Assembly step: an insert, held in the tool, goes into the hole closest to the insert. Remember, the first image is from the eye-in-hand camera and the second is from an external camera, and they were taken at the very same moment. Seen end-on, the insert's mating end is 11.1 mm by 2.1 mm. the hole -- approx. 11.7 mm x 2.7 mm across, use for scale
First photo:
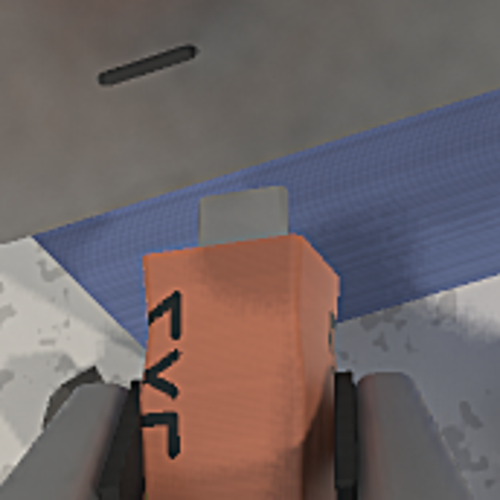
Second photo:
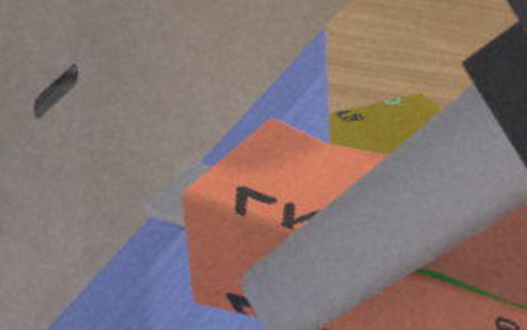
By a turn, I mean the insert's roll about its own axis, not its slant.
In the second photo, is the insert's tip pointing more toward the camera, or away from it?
Away
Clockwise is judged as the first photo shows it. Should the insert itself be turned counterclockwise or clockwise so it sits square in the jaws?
Clockwise
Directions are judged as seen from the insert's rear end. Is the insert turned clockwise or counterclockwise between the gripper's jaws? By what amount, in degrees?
Counterclockwise, 14.3 degrees
